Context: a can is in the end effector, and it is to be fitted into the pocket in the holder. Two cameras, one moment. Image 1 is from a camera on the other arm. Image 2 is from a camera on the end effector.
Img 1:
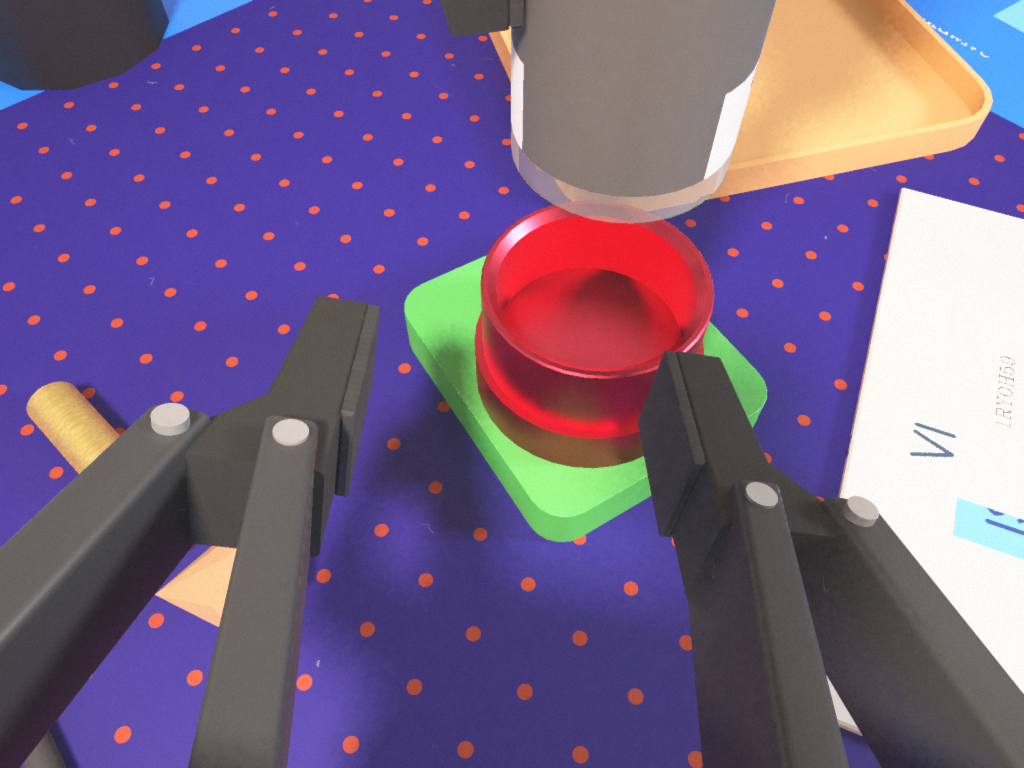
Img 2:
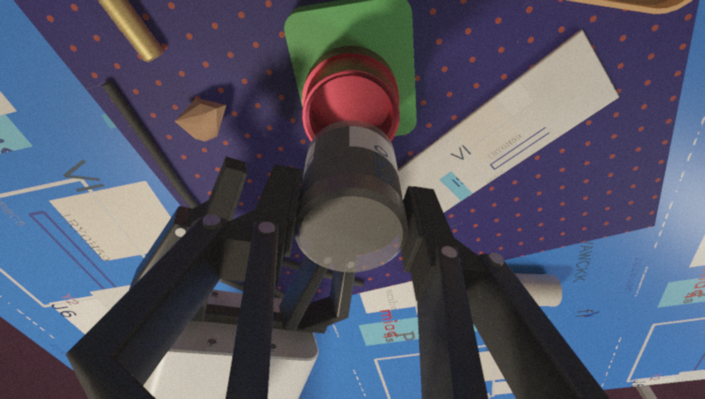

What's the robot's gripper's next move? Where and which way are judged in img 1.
It's lined up and straight, so push it straight in.
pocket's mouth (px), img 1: [597, 281]
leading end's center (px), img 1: [618, 154]
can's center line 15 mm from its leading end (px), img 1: [628, 84]
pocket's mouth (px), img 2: [351, 119]
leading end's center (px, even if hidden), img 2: [350, 157]
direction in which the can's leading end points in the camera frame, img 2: [-0.01, -0.61, 0.79]
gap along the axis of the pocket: 37.0 mm
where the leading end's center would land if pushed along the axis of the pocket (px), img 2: [350, 122]
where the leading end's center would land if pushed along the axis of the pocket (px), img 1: [599, 285]
